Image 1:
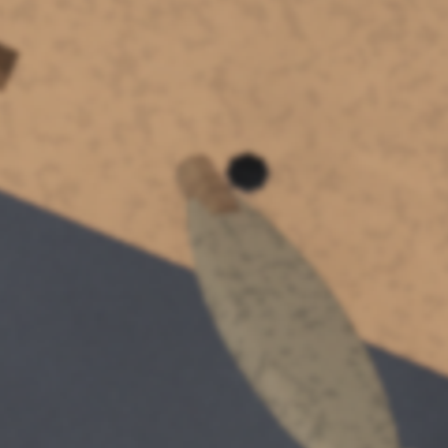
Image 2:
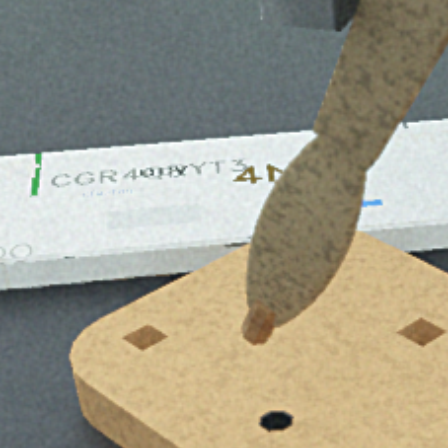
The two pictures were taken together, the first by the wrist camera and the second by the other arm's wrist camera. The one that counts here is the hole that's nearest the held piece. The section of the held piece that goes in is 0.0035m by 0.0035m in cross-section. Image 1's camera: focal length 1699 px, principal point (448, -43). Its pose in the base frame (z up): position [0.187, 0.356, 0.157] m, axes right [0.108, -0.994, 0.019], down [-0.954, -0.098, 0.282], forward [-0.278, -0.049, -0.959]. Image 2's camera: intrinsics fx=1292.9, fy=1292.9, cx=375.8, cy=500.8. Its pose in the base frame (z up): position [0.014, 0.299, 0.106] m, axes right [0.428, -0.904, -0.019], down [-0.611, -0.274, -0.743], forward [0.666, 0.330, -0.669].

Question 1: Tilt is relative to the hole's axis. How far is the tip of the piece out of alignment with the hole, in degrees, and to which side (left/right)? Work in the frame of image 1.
30 degrees, left
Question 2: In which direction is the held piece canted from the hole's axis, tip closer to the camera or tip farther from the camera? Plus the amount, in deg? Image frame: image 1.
Closer, 9°
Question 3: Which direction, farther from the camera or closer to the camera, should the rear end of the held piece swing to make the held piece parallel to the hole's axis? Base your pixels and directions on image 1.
Closer
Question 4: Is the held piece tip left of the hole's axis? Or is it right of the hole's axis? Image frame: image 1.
Left
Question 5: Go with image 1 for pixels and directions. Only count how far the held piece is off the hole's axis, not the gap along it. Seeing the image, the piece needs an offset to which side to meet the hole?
The right
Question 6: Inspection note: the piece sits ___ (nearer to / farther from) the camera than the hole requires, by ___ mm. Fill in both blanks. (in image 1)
Nearer to, 3.2 mm
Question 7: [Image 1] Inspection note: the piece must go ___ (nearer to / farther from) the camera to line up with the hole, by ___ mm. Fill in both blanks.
Farther from, 3.2 mm
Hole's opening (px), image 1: (247, 172)
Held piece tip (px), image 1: (193, 169)
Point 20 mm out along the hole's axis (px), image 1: (225, 268)
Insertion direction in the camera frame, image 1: [-0.02, -0.28, 0.96]
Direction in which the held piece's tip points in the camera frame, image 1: [-0.46, -0.50, 0.73]
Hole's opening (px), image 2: (276, 420)
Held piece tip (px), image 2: (255, 332)
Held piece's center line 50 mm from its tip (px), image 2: (388, 56)
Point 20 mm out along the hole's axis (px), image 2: (263, 281)
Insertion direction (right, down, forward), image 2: [0.02, 0.74, 0.67]
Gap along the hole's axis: 9.4 mm
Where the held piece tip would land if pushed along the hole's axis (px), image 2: (261, 394)
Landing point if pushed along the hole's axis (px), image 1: (205, 129)
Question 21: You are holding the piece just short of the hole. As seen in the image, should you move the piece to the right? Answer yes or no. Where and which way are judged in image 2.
Yes
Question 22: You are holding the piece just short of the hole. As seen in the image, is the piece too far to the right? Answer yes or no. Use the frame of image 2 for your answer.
No
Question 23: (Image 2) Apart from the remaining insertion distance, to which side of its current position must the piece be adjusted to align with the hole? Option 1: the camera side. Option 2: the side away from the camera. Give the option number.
1
